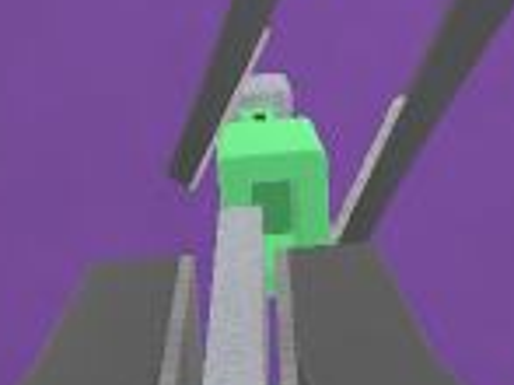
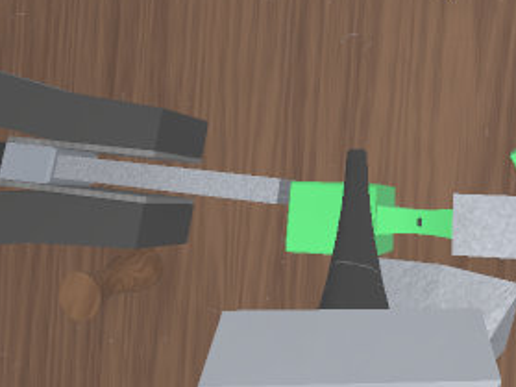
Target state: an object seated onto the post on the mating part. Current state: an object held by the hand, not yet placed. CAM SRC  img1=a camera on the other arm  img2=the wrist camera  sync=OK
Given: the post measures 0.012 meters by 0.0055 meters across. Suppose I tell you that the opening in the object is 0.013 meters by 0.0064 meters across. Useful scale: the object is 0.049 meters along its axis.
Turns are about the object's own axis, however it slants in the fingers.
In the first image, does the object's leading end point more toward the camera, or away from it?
toward

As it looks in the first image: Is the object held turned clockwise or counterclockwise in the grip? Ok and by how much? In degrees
counterclockwise, 30.1°

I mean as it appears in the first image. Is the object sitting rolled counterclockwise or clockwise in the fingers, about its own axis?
counterclockwise
